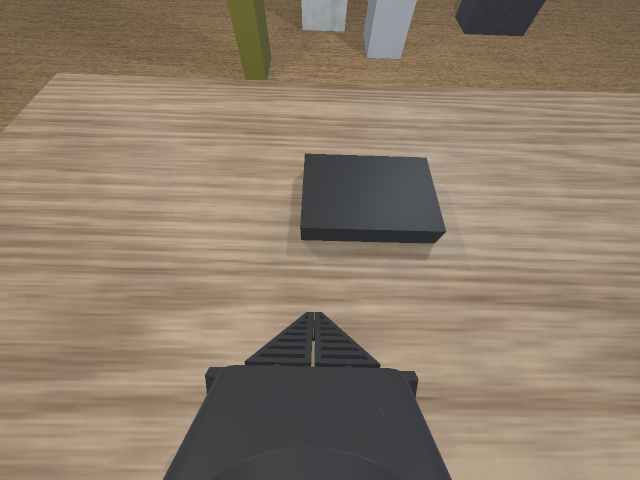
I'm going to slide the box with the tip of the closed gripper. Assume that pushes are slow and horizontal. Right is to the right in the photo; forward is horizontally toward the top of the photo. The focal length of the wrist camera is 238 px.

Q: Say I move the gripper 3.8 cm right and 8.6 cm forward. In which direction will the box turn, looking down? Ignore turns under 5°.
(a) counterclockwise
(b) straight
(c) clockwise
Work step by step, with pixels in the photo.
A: The push goes from [314, 317] to [357, 218].
In the photo, it goes mostly up.
The center of mass is at [367, 196].
The push's line passes through the center of mass.
Pushing up, through the center of mass, slides it with almost no turn.
Answer: b
